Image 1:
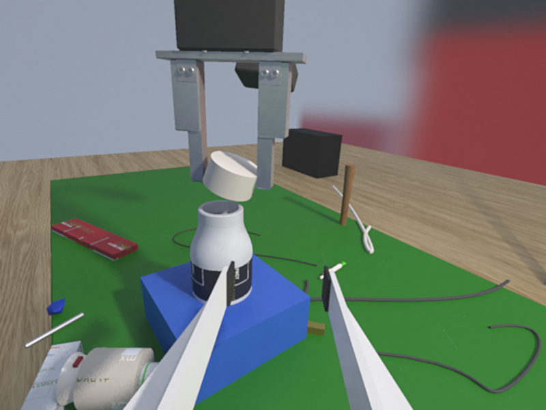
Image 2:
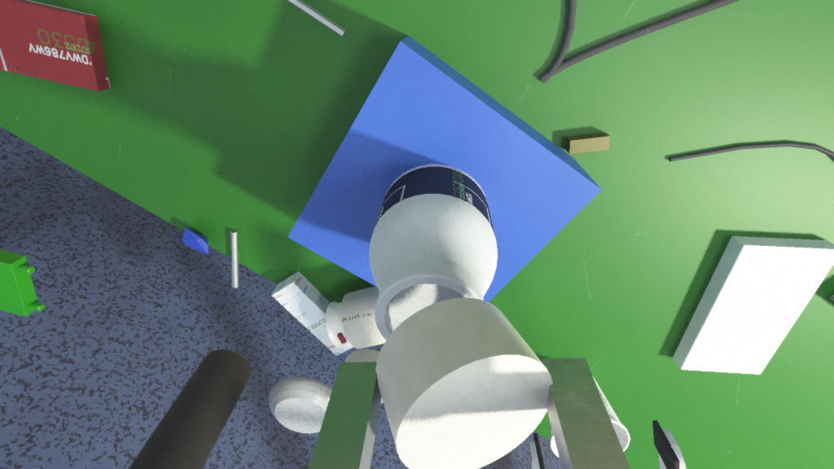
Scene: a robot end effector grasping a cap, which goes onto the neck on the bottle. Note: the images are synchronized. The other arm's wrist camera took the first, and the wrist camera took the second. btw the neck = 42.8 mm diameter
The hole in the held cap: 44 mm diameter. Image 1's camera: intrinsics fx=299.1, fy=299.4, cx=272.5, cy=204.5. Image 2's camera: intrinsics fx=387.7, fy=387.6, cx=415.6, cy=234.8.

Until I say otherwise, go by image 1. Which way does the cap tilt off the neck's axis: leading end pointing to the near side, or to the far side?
far side
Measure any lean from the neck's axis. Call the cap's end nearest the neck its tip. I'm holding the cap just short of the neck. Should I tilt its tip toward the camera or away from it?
Toward the camera.
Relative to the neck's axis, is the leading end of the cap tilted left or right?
left
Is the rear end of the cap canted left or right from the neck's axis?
right
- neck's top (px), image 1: (220, 207)
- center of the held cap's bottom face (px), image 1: (227, 187)
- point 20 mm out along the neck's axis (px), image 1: (220, 187)
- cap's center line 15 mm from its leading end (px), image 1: (232, 173)
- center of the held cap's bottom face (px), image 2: (445, 355)
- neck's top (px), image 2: (429, 320)
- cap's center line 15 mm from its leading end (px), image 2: (463, 391)
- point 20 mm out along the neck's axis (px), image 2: (427, 361)
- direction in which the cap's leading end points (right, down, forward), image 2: [-0.30, -0.45, 0.84]
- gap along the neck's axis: 20.3 mm
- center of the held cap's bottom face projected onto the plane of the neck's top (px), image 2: (445, 314)
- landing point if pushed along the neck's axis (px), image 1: (227, 207)
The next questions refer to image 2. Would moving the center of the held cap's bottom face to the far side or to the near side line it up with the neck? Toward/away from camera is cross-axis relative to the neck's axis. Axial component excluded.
far side
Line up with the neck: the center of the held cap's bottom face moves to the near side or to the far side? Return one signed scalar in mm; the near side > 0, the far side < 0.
-3.1
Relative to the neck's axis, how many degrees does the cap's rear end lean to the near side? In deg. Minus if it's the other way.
+1
